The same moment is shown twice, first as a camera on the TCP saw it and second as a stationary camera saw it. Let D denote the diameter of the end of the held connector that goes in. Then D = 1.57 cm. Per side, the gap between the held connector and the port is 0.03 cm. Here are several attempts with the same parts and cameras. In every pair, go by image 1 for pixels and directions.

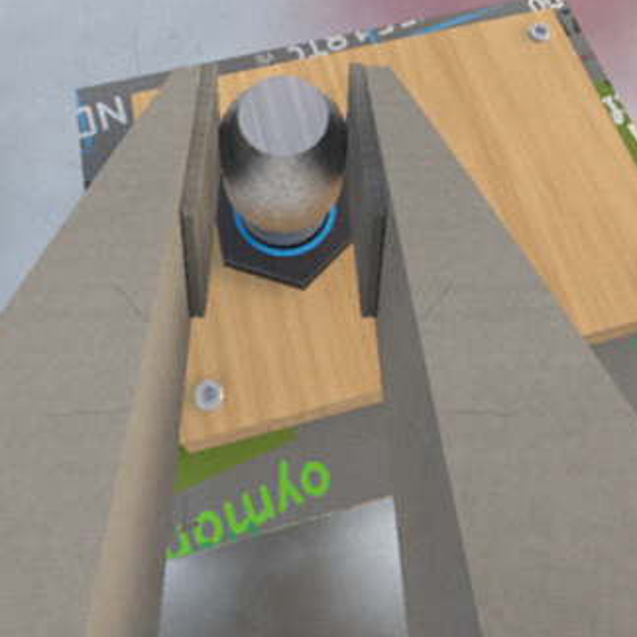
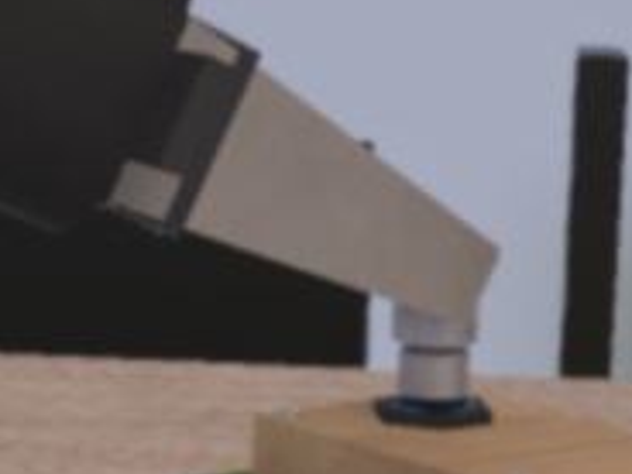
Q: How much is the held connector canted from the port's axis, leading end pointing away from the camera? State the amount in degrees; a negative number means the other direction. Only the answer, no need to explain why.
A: 0.0

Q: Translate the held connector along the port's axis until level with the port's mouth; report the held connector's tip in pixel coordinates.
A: (283, 204)

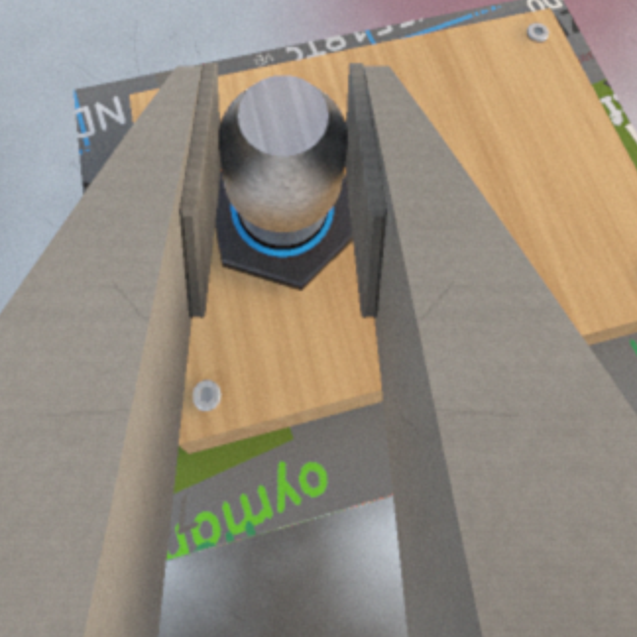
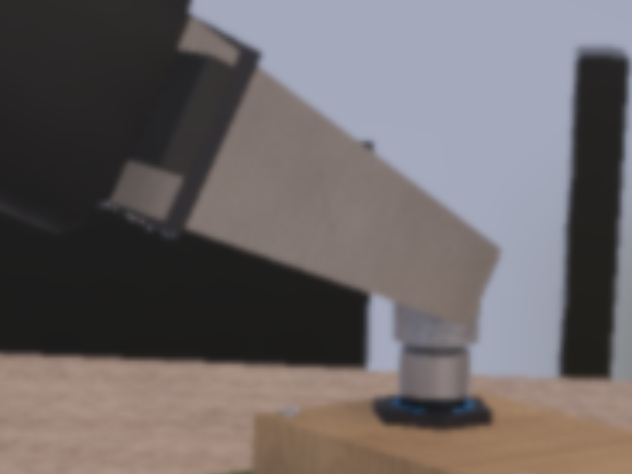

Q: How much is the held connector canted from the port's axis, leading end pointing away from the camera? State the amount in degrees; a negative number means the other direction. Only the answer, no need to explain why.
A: 0.0

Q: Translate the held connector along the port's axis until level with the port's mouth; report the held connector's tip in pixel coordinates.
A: (283, 204)

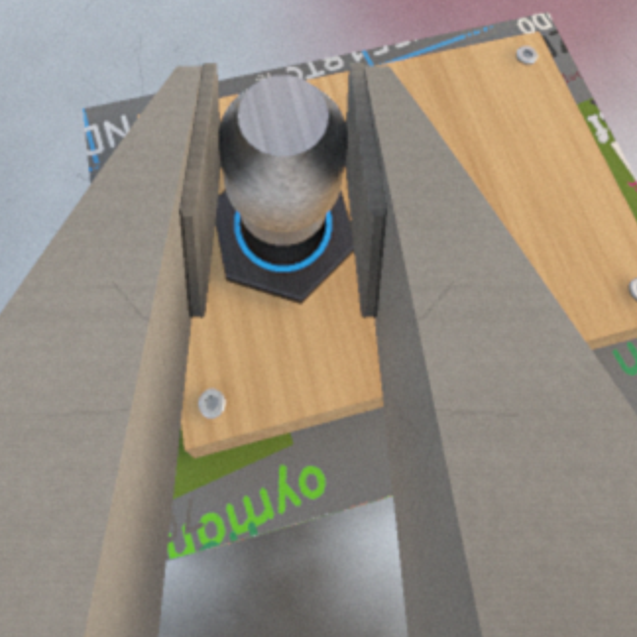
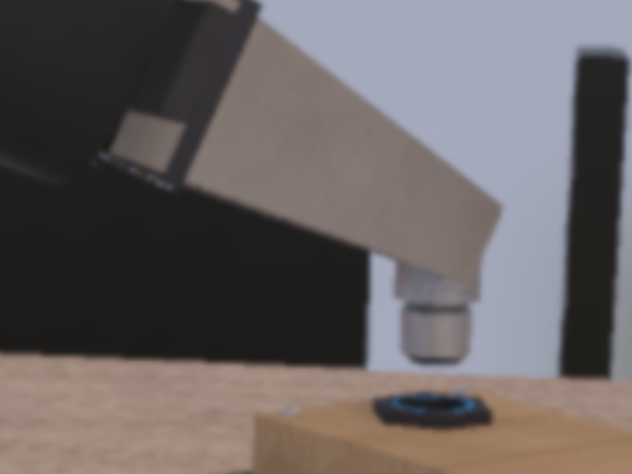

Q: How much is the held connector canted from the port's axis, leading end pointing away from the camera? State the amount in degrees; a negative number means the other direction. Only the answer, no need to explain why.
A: 0.0

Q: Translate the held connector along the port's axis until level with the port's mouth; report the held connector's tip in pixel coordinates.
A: (283, 222)

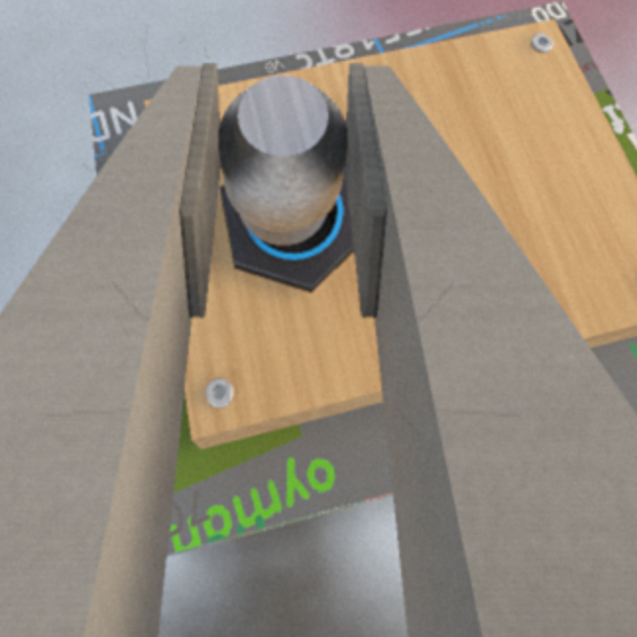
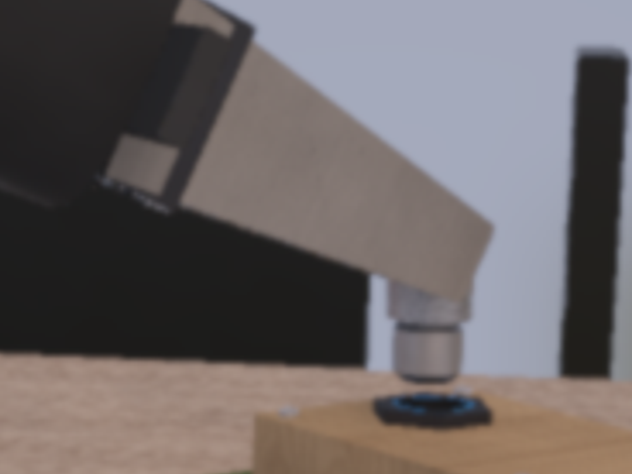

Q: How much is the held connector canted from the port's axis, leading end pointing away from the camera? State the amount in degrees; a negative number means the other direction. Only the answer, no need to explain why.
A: 0.0

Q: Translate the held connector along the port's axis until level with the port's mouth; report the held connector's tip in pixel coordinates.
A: (283, 213)
